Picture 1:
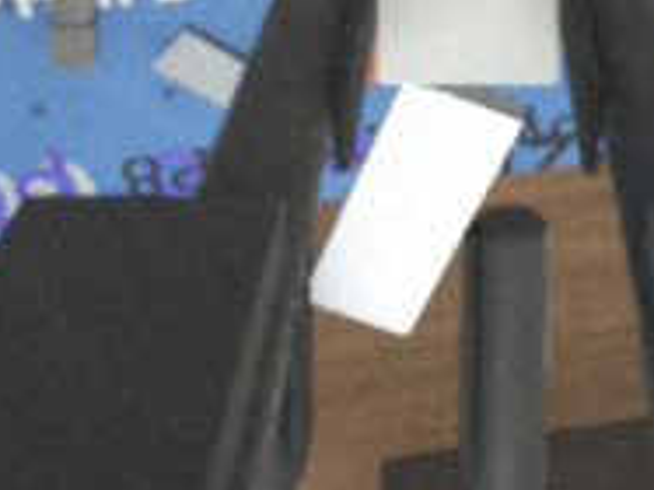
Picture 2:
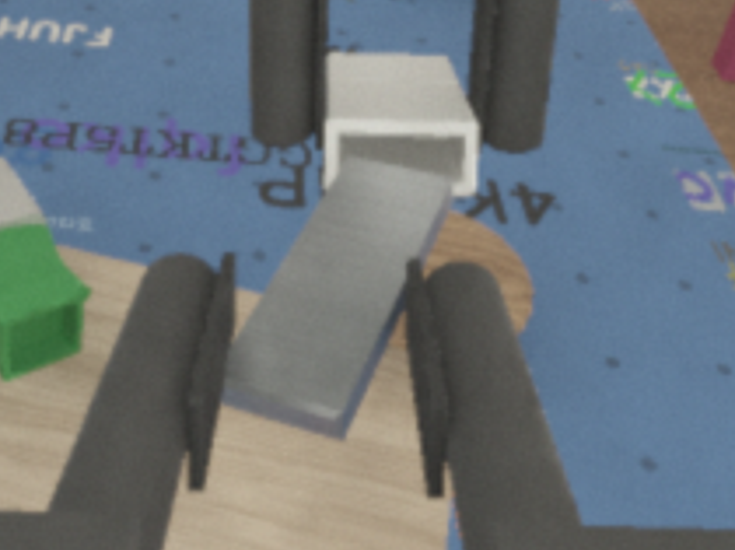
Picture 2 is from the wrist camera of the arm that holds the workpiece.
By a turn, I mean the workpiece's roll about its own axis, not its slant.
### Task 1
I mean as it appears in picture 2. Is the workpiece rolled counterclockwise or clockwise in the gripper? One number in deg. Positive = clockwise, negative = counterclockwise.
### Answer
-3.9
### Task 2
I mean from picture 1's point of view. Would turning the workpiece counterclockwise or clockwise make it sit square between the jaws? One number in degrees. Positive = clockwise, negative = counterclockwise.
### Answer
-3.9
